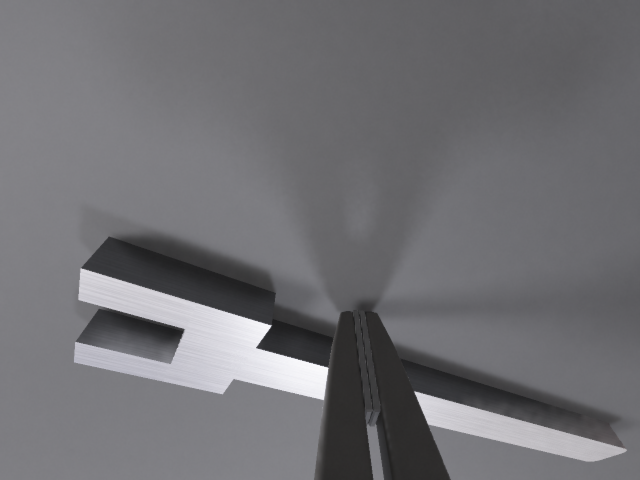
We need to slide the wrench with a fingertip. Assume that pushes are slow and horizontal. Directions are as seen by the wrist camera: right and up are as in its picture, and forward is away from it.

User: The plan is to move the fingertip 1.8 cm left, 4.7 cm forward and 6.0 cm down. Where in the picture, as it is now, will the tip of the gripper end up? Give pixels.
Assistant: [312, 407]

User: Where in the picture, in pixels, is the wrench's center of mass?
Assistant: [401, 389]

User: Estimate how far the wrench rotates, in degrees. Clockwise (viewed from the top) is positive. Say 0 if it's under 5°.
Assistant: -23
